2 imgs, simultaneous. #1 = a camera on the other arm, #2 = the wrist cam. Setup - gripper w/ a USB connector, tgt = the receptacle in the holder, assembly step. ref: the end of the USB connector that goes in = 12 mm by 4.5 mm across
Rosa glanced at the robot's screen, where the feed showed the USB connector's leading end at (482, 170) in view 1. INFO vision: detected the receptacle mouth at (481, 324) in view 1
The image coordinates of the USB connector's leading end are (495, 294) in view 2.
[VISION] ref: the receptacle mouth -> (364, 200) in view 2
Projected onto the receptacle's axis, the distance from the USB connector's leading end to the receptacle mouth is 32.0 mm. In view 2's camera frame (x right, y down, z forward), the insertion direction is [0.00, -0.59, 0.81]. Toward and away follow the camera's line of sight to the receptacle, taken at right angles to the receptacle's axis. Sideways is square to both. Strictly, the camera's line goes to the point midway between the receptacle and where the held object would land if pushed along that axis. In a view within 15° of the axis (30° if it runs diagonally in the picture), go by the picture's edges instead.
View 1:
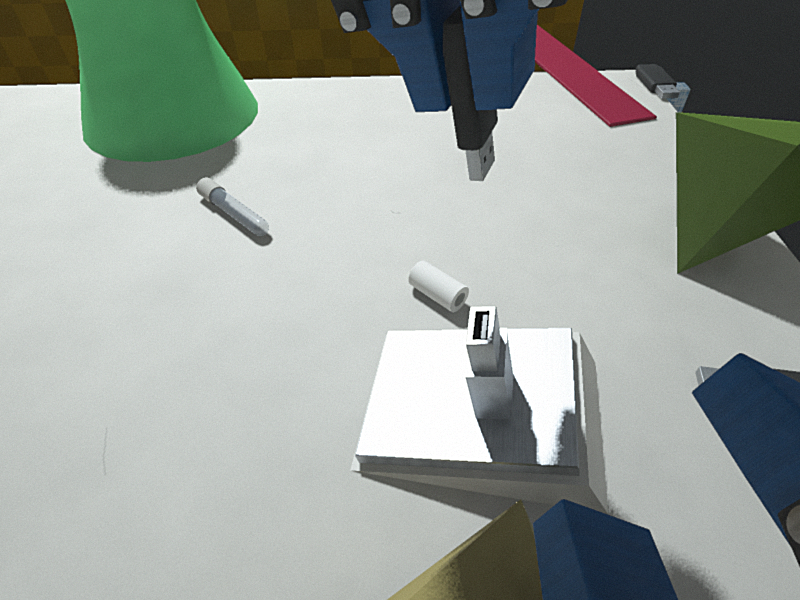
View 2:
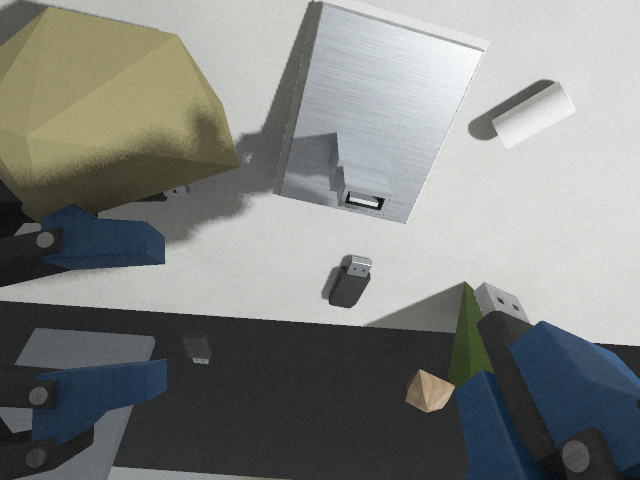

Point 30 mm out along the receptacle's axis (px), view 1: (466, 249)
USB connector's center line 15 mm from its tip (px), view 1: (477, 125)
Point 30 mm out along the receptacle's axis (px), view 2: (374, 259)
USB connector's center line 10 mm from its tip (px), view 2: (507, 321)
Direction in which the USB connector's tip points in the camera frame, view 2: [0.01, -0.61, 0.79]
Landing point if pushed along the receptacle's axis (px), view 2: (462, 228)
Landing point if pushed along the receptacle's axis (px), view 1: (494, 249)
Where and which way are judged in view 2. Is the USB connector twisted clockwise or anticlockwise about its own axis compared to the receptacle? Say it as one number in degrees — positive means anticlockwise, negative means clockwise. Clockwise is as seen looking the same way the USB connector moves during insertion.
-14
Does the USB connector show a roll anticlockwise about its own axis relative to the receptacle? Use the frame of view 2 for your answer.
No
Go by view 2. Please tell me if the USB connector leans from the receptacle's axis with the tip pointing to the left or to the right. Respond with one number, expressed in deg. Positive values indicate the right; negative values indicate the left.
1
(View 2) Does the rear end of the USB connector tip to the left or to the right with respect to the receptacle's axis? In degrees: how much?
1° left
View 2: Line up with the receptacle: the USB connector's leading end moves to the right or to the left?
Left
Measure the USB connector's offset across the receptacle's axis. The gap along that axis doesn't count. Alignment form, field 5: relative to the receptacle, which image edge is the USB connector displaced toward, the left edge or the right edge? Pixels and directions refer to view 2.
Right edge
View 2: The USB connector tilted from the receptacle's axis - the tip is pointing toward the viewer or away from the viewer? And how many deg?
1° toward
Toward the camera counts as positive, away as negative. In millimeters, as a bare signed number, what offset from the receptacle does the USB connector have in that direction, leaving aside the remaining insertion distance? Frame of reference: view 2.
-23
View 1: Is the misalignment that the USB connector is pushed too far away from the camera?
Yes
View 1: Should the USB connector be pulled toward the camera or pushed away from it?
pulled
